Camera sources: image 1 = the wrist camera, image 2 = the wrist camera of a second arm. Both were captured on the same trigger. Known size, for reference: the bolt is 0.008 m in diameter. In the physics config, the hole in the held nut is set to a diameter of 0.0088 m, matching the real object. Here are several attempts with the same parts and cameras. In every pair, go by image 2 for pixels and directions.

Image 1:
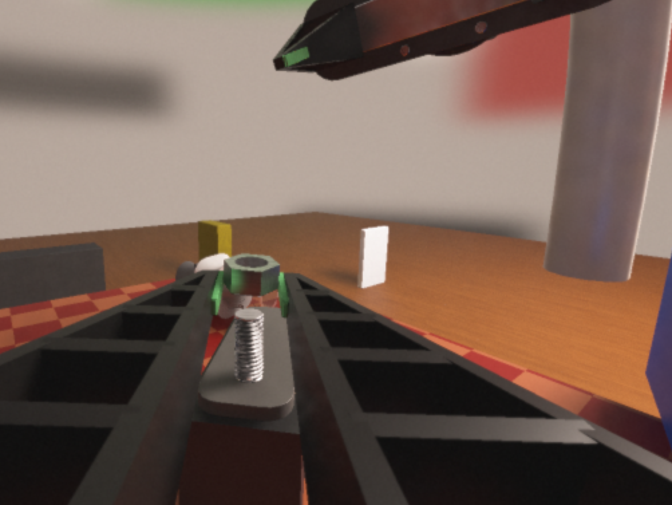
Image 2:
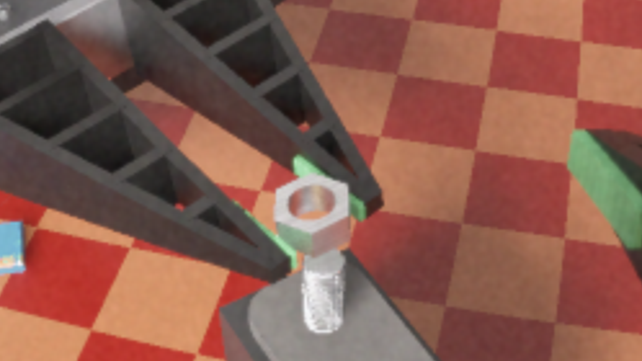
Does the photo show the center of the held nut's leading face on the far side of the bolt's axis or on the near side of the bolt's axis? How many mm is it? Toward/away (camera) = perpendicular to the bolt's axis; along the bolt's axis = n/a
0.9 mm to the far side

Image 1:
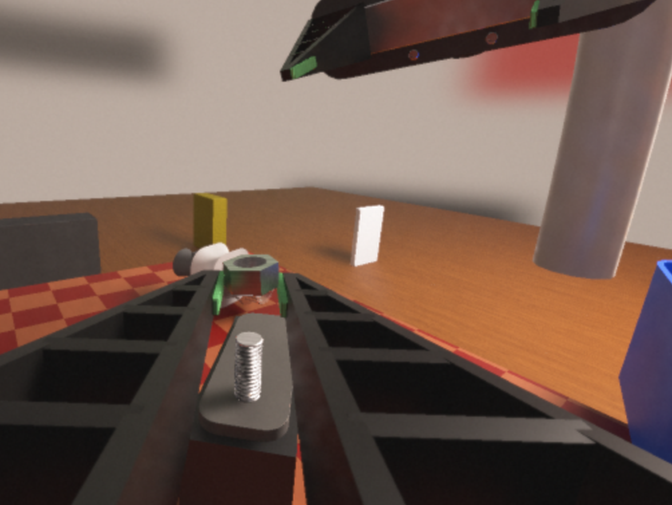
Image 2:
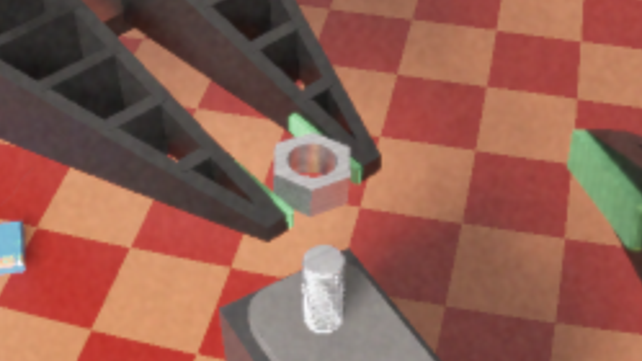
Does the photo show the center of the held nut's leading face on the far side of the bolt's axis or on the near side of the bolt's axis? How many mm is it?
2.4 mm to the far side

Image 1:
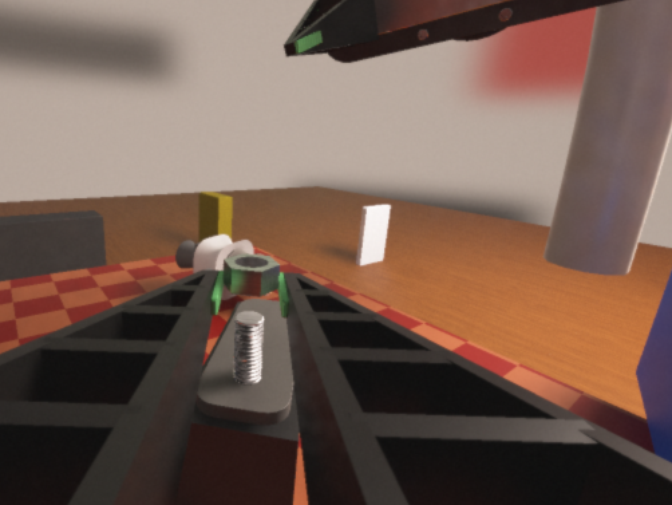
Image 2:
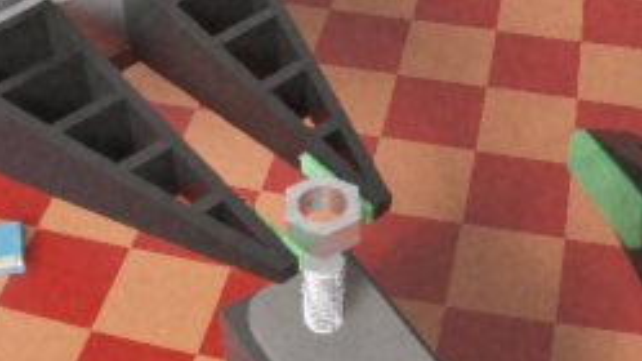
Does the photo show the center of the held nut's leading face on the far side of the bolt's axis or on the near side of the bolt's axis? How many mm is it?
0.0 mm

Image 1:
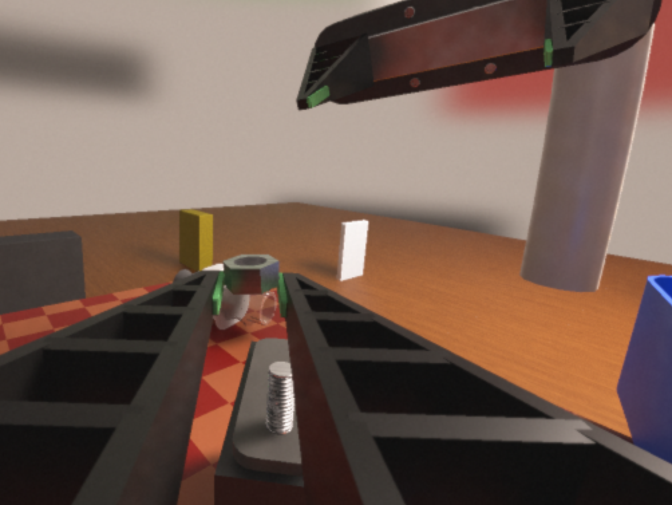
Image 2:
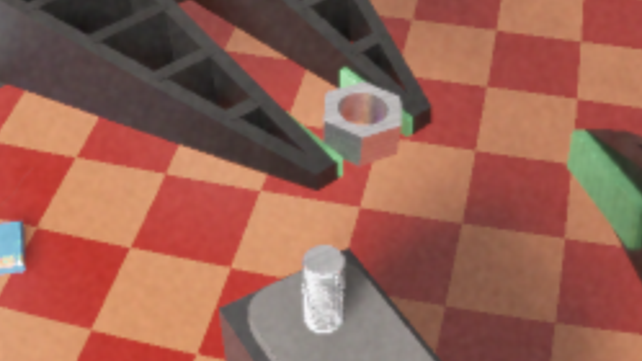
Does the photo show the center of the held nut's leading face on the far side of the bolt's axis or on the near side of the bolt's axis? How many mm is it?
7.0 mm to the far side

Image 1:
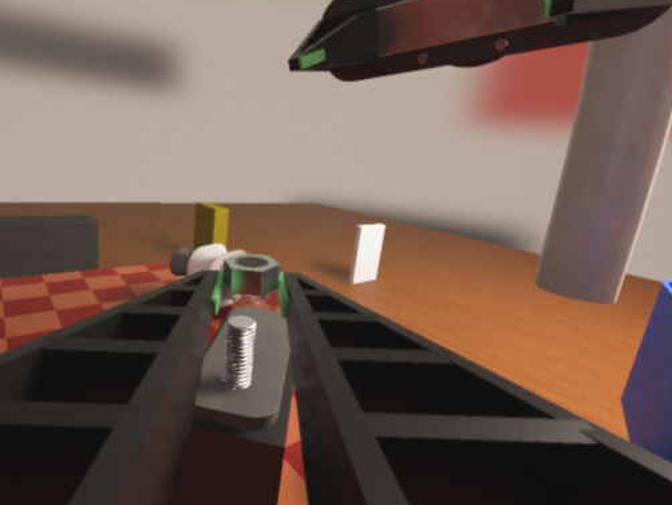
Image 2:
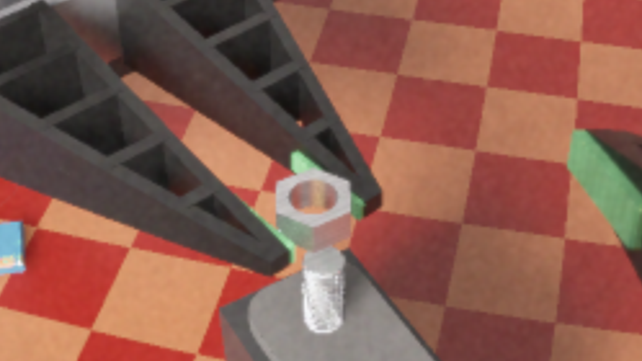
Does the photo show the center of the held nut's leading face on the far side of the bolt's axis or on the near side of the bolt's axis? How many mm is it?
0.2 mm to the near side

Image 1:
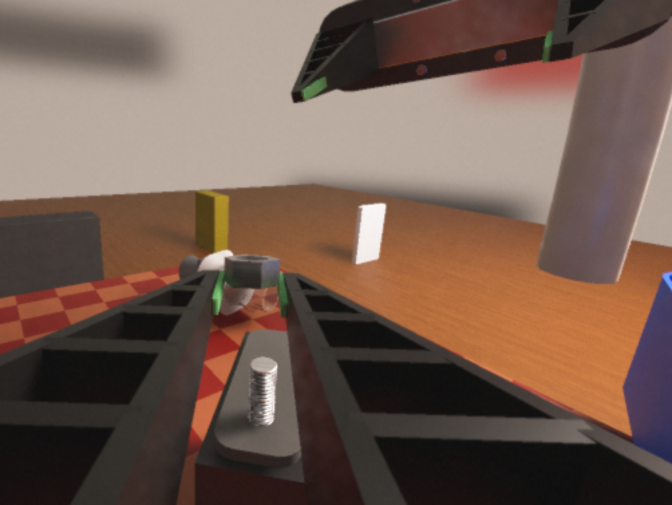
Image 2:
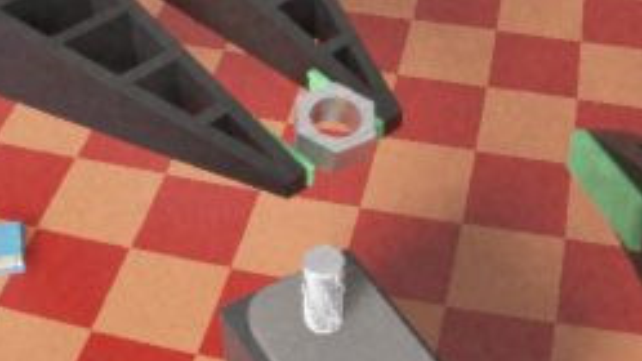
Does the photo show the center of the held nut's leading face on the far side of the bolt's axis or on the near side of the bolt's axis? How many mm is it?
5.1 mm to the far side
